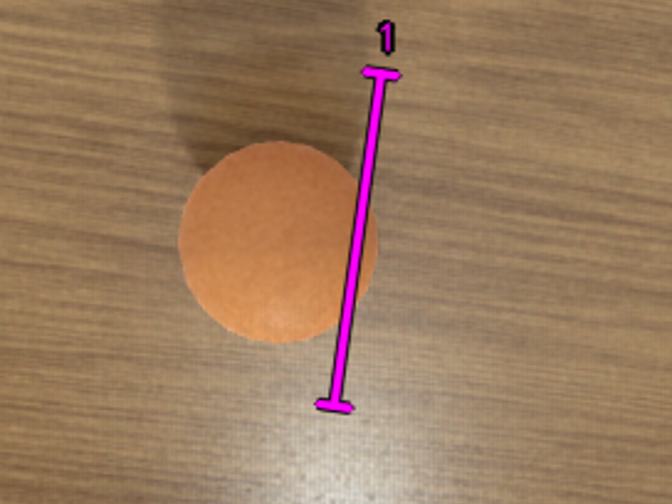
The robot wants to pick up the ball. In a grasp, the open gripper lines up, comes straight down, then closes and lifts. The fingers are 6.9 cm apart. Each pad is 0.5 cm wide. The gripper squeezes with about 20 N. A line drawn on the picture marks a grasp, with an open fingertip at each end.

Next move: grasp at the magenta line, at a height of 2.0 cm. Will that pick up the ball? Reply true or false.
false
